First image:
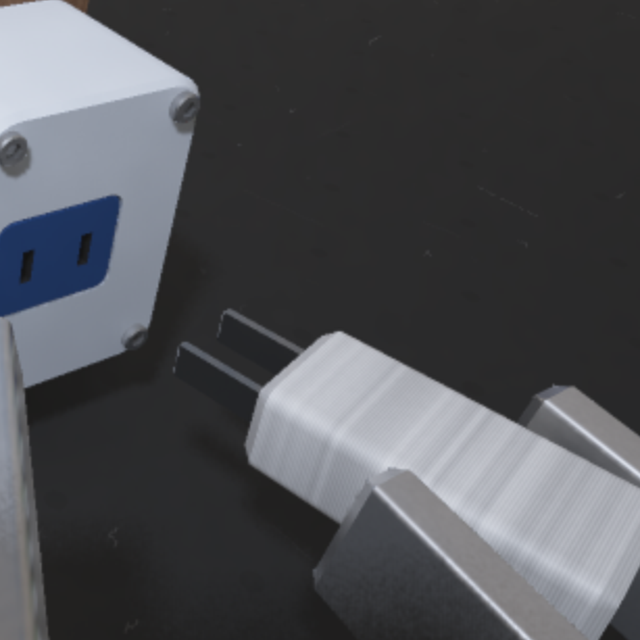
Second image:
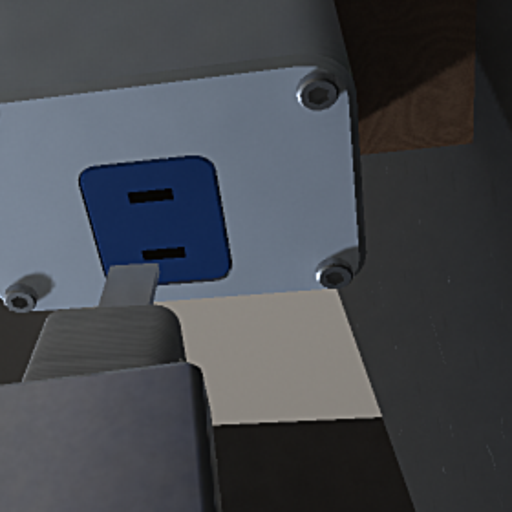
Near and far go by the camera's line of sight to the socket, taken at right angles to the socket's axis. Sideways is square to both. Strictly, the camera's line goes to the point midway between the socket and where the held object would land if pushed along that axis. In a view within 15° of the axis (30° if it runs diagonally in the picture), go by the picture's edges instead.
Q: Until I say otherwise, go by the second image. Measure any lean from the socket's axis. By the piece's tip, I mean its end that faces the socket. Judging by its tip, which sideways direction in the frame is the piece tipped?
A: Right

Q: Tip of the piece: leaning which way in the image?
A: Right

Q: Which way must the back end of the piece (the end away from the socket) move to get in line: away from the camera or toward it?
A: Away from the camera

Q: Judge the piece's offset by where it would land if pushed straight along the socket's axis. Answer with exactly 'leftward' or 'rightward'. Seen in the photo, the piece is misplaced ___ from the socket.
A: leftward

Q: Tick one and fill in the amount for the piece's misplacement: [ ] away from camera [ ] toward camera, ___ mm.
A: Toward camera, 10 mm

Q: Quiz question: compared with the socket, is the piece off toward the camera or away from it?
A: Toward it

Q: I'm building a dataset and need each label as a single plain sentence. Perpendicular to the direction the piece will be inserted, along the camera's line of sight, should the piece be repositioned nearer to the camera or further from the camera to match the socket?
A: It should be repositioned further from the camera.
